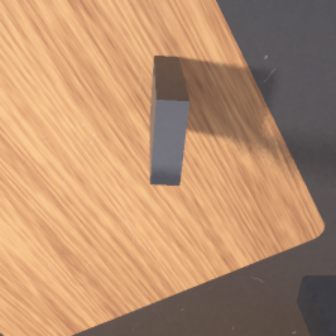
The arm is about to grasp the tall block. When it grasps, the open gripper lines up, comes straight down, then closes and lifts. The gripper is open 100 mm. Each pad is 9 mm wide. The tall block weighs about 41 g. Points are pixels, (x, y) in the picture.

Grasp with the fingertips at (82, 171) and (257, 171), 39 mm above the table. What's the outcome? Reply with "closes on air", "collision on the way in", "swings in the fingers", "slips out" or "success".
closes on air
